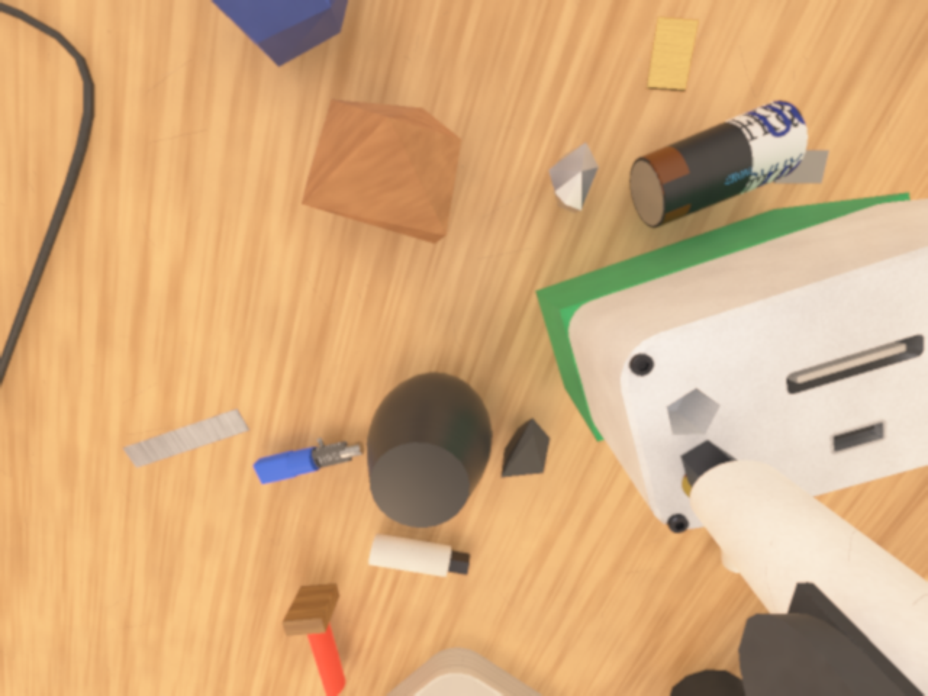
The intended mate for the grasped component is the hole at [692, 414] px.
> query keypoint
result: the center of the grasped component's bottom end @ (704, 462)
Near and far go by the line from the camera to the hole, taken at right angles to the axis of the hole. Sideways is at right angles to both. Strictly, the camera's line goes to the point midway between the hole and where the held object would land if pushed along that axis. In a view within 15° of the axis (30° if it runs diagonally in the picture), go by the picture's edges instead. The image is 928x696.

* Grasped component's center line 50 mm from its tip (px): (909, 664)
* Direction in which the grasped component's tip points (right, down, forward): [0.09, -0.20, 0.97]
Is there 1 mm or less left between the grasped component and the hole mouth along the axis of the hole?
Yes
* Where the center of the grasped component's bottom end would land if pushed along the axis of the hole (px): (702, 460)
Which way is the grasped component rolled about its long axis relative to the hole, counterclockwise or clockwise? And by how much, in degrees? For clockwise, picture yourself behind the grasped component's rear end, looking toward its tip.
Counterclockwise, 2°
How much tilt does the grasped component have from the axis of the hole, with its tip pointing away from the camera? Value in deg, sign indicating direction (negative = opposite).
7
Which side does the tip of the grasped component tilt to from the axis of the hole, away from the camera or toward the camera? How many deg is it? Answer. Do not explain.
Away, 7°
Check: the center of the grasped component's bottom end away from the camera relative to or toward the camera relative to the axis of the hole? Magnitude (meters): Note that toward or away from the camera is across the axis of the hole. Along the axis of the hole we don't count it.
Away, 0.0124 m
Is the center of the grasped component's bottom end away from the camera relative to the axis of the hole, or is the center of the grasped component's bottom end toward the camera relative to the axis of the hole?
Away
